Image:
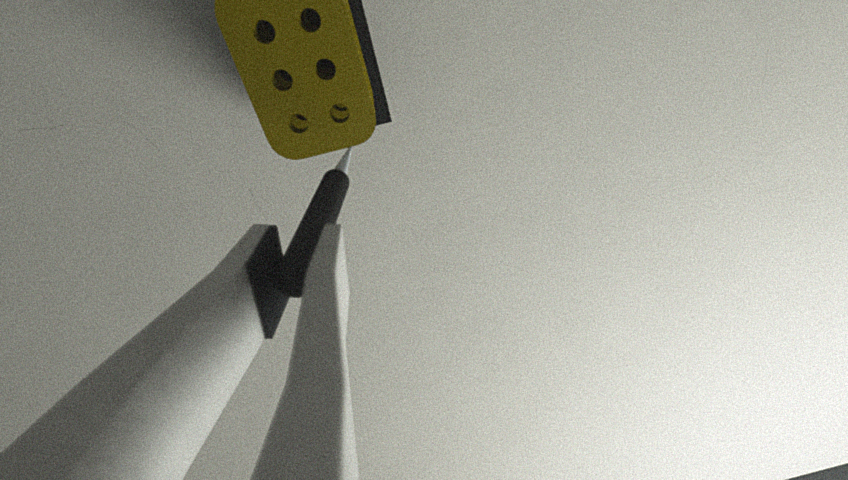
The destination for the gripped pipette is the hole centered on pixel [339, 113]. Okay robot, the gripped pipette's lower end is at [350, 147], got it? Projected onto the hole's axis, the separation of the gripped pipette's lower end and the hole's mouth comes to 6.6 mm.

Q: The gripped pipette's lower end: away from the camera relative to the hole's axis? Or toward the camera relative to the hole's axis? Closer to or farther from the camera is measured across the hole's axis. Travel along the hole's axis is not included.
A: Away

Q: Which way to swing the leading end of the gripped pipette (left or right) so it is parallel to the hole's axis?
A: Left

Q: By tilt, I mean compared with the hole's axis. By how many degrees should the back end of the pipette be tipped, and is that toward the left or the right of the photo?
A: 7°, toward the right.

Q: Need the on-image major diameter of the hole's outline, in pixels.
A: 21 px

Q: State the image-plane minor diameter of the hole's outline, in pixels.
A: 19 px

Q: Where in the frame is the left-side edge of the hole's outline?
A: [329, 112]

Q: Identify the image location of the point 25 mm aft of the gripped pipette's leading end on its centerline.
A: [341, 168]

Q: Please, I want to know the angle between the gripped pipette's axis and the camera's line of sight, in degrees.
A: 21 deg

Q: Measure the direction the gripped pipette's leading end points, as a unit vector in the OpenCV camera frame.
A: [0.00, -0.53, 0.85]

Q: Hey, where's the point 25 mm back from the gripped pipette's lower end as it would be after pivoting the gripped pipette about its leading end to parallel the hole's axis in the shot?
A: [349, 168]

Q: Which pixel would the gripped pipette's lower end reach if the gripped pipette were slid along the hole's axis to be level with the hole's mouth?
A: [350, 142]

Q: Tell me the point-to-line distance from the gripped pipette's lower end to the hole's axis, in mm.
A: 14.1 mm
